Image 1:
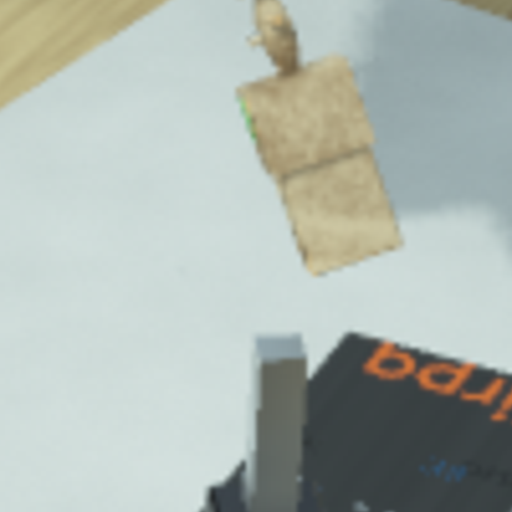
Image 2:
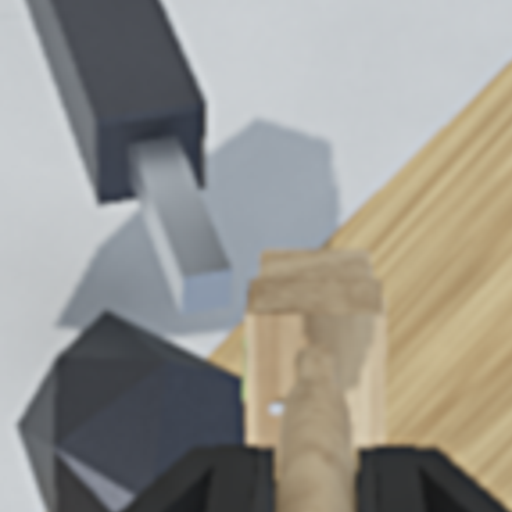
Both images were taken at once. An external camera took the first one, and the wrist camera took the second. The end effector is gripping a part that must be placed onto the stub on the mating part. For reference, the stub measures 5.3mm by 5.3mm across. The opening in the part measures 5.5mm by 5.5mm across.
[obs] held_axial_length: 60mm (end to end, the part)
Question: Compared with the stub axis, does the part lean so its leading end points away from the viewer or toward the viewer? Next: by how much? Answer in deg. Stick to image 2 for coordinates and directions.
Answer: Away, 31°
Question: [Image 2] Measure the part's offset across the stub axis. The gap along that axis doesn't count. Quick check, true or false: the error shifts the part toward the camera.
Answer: True
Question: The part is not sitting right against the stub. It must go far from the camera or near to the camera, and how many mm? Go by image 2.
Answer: Far from the camera, by 1.8 mm.
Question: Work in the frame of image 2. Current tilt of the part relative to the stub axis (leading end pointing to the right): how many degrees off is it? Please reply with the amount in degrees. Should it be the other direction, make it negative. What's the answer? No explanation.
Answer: +9
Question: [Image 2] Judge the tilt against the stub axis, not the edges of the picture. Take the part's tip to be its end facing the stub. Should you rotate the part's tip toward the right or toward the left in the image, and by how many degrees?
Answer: Toward the left, 9°
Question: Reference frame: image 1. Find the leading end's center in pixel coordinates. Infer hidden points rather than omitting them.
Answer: (354, 257)
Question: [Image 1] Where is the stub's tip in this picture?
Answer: (280, 347)
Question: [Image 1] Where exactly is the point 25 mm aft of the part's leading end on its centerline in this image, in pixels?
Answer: (279, 43)
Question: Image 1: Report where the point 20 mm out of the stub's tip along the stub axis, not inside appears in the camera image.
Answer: (290, 189)
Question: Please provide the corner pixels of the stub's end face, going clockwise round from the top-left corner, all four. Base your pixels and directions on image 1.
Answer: (253, 335), (300, 333), (307, 358), (260, 360)
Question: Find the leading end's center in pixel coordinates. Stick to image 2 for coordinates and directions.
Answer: (315, 299)
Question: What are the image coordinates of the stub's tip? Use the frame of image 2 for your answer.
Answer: (206, 292)
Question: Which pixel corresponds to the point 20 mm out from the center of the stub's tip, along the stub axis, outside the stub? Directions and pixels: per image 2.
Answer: (264, 436)
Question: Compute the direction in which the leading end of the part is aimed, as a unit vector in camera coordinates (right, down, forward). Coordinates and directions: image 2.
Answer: [0.00, -0.39, 0.92]
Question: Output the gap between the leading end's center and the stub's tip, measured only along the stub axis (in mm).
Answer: 8.3 mm
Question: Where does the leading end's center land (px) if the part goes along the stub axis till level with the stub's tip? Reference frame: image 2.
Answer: (289, 243)
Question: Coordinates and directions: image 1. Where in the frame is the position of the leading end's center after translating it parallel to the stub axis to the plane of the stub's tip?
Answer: (350, 321)
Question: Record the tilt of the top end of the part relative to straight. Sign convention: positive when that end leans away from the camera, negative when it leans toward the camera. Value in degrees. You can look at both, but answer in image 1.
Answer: 23°
